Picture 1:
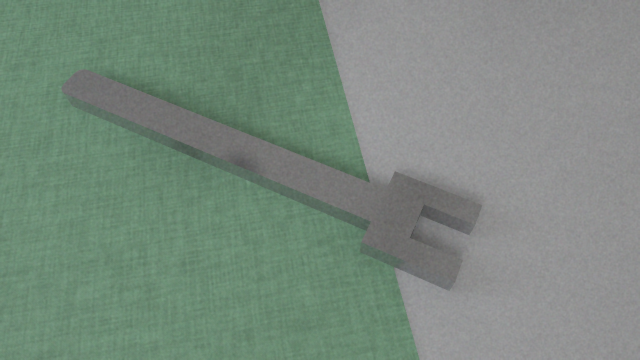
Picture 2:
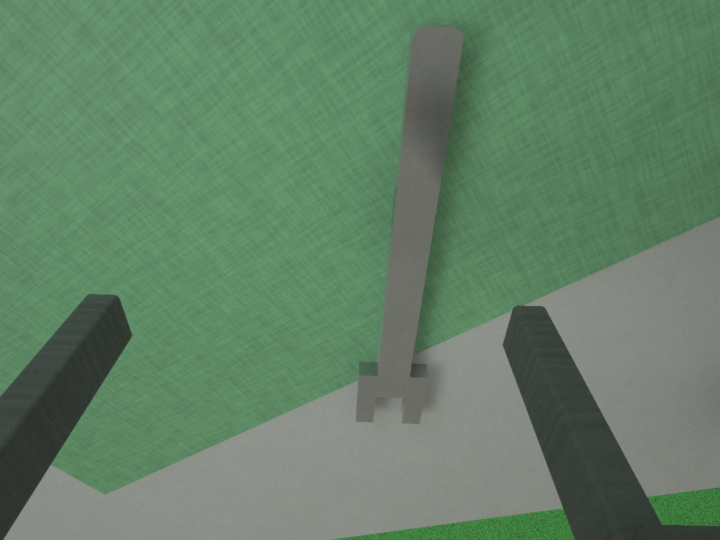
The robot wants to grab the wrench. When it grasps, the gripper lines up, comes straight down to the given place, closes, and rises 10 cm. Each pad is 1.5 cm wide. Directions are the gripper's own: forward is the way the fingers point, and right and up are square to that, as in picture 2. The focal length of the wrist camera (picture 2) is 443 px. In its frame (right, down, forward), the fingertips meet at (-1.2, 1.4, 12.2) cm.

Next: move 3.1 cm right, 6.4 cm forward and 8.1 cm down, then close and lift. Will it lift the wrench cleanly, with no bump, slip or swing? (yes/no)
yes

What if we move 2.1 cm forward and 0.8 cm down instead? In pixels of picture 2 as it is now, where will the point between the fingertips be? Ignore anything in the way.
(323, 297)

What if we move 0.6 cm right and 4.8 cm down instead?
(338, 431)

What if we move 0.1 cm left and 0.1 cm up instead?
(315, 319)
